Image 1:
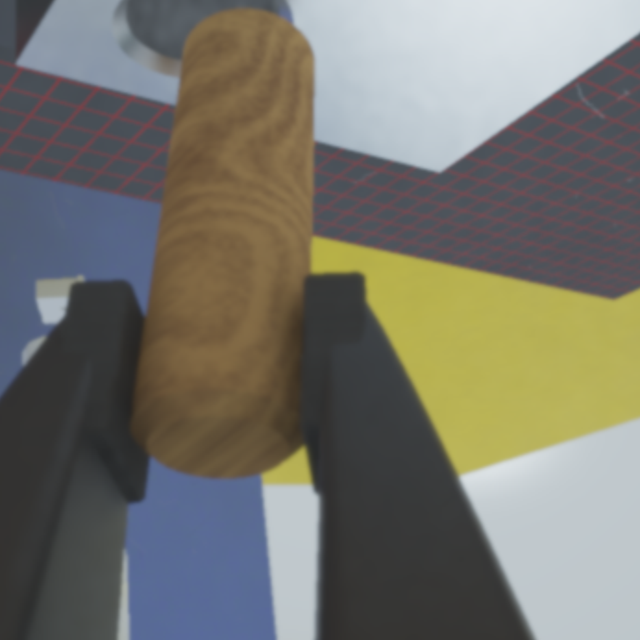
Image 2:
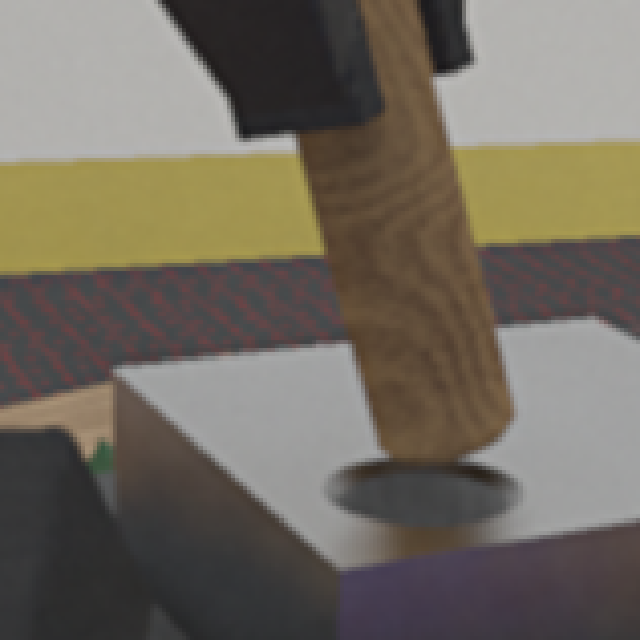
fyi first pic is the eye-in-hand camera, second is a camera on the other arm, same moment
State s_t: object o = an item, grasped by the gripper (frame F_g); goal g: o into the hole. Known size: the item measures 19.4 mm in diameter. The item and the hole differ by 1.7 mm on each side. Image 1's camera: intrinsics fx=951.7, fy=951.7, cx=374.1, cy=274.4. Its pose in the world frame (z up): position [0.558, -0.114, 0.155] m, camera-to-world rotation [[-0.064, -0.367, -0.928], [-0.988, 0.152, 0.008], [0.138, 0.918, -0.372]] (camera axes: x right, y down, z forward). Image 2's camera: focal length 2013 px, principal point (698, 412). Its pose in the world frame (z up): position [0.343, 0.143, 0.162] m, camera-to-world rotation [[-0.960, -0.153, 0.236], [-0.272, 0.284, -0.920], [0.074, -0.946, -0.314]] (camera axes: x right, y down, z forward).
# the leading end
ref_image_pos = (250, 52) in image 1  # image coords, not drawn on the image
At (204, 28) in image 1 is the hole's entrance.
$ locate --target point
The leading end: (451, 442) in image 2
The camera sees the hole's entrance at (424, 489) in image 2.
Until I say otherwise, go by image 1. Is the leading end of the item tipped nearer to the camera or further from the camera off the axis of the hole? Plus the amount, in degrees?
further, 14°

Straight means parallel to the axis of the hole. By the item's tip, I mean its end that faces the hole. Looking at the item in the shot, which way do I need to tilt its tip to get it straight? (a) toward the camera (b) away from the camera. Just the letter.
a

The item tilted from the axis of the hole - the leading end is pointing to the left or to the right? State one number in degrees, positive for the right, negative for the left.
+7
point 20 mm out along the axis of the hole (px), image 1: (214, 143)
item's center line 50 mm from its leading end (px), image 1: (228, 335)
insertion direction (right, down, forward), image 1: [-0.14, -0.92, 0.37]
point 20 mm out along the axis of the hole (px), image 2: (428, 347)
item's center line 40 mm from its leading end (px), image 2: (377, 160)
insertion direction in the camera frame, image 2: [-0.07, 0.95, 0.31]
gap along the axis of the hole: 4.9 mm
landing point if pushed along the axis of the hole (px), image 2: (449, 475)
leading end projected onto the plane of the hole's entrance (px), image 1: (247, 25)
